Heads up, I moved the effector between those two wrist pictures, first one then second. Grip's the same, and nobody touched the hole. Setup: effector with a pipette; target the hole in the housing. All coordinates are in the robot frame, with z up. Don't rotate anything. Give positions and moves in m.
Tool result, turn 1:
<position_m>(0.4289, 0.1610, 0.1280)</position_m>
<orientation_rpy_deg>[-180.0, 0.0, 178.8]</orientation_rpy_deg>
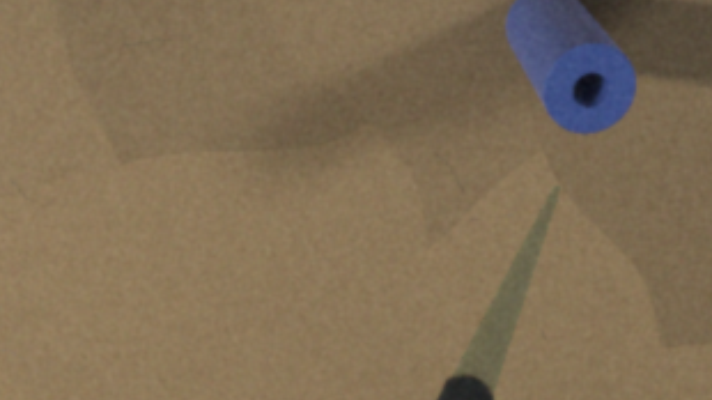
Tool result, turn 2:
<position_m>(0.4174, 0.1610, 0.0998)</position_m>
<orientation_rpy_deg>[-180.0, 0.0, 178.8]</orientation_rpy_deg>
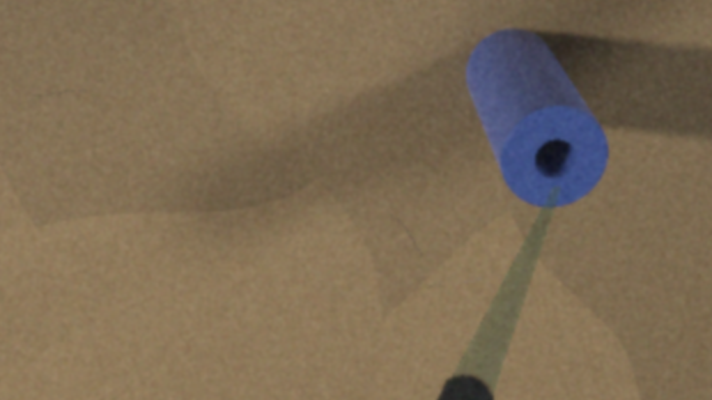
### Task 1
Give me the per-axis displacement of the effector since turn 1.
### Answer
(-0.0115, 0.0000, -0.0282)

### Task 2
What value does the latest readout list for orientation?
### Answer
[-180.0, 0.0, 178.8]

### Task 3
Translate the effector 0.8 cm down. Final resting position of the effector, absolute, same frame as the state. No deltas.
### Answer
(0.4174, 0.1610, 0.0918)
